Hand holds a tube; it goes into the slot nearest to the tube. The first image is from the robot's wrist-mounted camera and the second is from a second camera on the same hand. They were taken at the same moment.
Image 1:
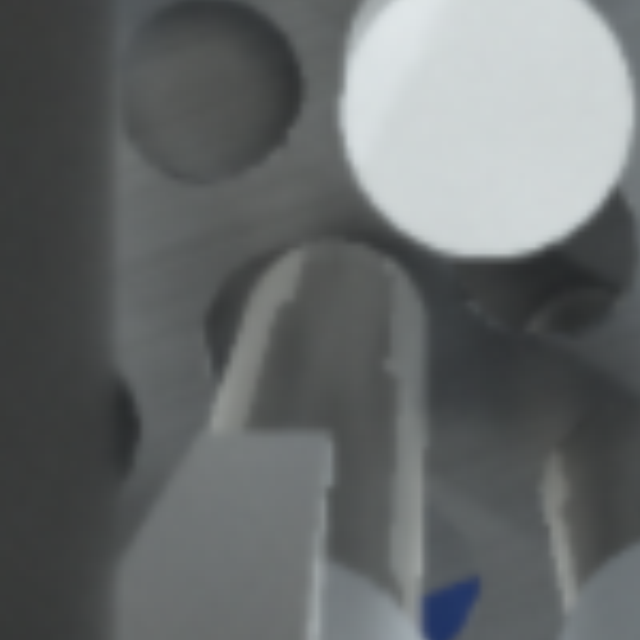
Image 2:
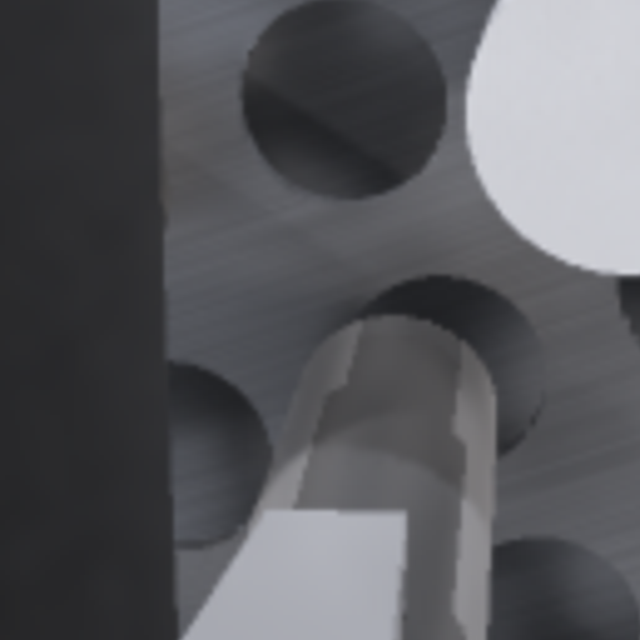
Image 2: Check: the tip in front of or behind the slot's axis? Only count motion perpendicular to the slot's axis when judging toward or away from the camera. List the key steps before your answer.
Image 2: tip at (396,407), slot at (442,375)
Image 1: tip at (335,328), slot at (297,340)
Let g be the gap along the axis, d the offset away from image 2's camera, and s the offset to the right in image 2
s ≈ -2.6 mm
In image 2 it looks 3.1 mm out along the axis: 0.31 g + 0.95 d + 0.02 s = 3.1
In image 1 it looks -1.2 mm out along the axis: 0.33 g - 0.94 d - 0.13 s = -1.2
Solving: g = 2.5 mm, d = 2.5 mm
Answer: Behind
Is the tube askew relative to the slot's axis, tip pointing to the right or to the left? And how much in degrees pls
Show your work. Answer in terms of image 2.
Tip at (396,407)
10 mm back along its center line: (387,453)
If it were straight, that would be at (382,453)
The difference has a component of 4.9 px to the right
At about 14.63 px/mm, that's 4.9 / 14.63 = 0.3 mm
Its tail end leans asin(0.3 / 10) = 2° that way, so its tip points to the left
Answer: Left, 2°
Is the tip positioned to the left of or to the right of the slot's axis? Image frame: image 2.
Left
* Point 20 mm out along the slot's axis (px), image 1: (285,436)
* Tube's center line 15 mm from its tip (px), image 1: (324,397)
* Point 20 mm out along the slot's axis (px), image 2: (419,467)
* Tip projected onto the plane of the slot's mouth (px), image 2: (399,397)
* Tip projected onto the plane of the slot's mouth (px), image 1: (336,318)
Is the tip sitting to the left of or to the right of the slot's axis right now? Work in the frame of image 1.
Right
